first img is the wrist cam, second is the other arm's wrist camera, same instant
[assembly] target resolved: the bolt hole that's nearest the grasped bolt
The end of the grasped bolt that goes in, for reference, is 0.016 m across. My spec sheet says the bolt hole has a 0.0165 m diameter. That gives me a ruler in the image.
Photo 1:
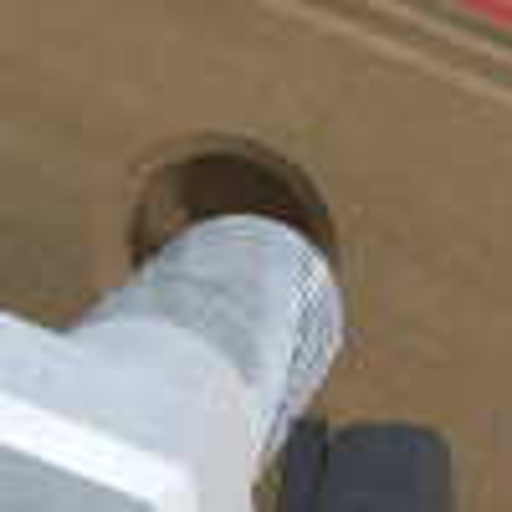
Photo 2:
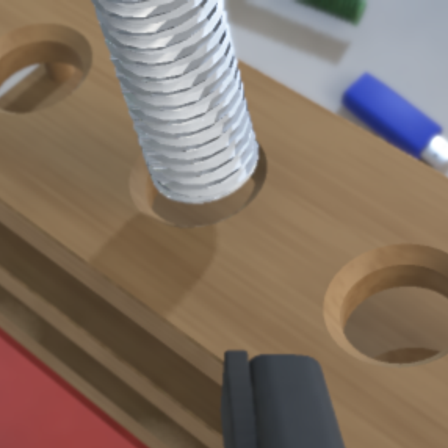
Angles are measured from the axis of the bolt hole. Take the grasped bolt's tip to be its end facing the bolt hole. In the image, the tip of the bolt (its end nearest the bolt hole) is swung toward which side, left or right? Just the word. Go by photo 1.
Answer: right
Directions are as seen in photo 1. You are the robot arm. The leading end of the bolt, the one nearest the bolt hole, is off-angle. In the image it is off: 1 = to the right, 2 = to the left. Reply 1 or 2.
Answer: 1
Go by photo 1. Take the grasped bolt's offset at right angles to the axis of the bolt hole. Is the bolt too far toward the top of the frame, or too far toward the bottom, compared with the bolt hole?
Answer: Too far toward the bottom
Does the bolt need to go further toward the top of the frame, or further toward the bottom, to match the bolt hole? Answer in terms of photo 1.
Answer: Further toward the top
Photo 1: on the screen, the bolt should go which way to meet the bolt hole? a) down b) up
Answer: b
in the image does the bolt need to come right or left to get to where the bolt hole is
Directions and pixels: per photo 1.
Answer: left
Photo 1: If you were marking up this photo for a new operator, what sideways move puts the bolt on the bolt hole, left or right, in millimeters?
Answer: Left, 3 mm
